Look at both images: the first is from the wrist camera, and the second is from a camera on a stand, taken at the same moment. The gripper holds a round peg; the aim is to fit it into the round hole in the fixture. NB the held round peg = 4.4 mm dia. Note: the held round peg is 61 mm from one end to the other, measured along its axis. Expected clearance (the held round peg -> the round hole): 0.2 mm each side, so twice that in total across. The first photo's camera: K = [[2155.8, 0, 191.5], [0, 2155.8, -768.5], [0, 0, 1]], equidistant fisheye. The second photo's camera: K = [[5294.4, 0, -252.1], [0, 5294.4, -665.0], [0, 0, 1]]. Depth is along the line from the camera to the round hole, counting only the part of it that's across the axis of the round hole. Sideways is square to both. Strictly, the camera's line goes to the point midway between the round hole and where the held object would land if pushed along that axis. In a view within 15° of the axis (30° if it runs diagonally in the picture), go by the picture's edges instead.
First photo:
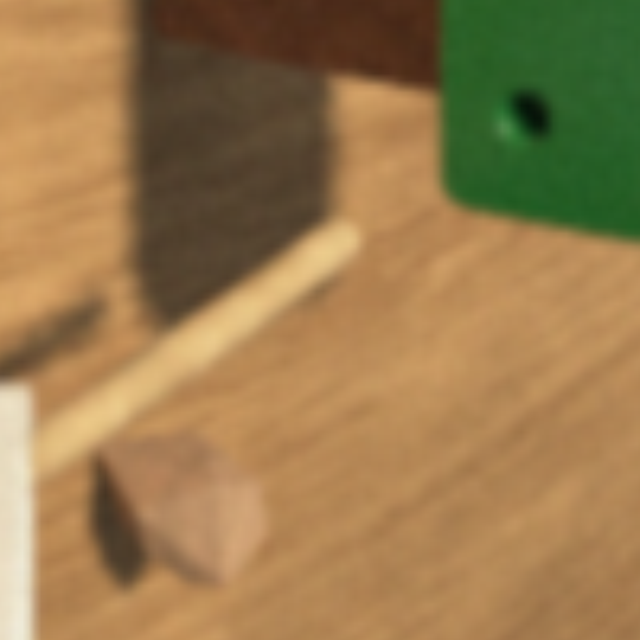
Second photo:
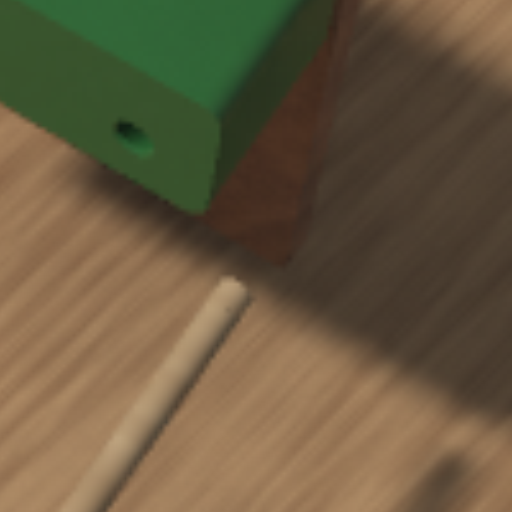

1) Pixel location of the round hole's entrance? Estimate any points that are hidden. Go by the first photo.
(524, 117)
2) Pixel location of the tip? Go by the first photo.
(340, 238)
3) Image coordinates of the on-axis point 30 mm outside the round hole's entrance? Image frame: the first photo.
(353, 242)
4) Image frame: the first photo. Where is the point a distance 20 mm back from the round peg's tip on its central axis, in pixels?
(227, 321)
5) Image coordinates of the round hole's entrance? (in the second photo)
(133, 138)
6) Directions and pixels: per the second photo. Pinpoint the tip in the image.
(237, 290)
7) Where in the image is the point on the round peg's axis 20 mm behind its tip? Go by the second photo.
(148, 418)
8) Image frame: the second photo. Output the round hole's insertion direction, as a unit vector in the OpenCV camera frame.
[0.55, -0.63, 0.54]
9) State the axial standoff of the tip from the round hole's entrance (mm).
0.2 mm
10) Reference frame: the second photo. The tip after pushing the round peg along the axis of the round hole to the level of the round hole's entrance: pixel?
(237, 289)
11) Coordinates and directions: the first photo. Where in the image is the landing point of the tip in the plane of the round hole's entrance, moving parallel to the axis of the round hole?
(341, 237)
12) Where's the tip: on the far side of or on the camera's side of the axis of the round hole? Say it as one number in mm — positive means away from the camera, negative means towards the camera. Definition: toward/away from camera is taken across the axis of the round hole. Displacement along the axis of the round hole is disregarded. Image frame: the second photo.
+14.4
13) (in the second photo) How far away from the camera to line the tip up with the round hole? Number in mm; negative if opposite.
-14.4
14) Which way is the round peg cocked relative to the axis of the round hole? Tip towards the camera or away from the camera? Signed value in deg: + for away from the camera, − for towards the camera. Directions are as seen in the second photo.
+1.4
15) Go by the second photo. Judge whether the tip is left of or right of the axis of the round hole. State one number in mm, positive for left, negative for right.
-19.4
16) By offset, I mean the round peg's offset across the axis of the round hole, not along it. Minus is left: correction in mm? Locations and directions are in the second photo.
-19.4 mm
